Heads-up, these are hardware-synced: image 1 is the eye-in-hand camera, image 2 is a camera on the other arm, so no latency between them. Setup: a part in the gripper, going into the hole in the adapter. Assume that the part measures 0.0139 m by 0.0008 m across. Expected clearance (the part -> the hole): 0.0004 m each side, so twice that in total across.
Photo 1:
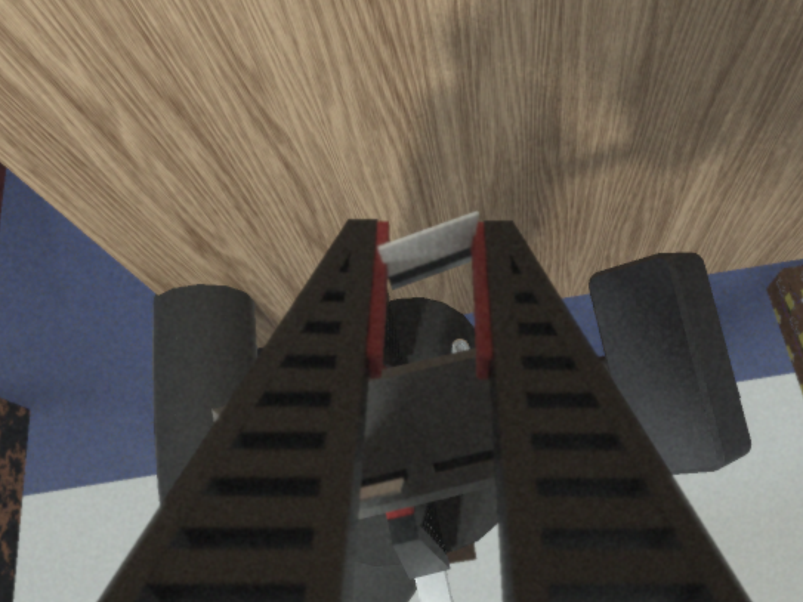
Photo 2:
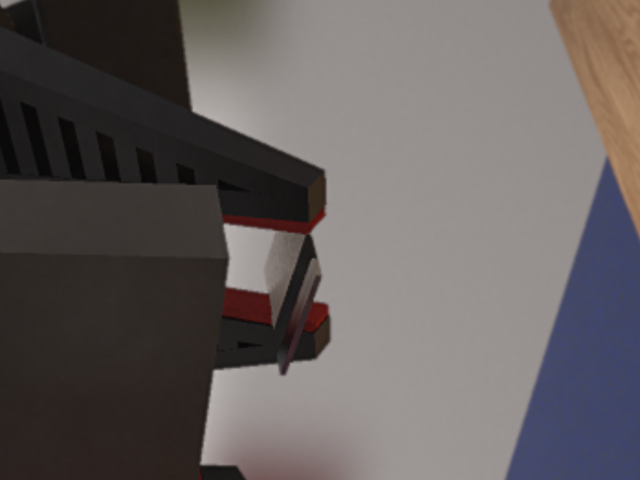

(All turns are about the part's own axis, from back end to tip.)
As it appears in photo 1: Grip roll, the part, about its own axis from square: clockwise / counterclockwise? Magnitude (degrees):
Counterclockwise, 21°
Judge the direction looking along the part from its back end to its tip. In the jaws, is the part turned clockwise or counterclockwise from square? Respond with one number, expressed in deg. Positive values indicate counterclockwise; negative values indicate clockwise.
21
